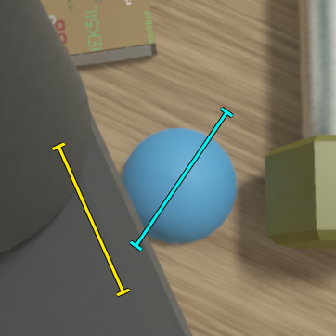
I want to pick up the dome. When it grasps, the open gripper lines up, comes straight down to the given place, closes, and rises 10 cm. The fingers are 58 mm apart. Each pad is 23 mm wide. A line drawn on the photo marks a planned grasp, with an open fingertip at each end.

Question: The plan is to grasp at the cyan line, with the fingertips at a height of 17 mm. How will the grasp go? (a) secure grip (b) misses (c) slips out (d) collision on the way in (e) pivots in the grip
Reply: c
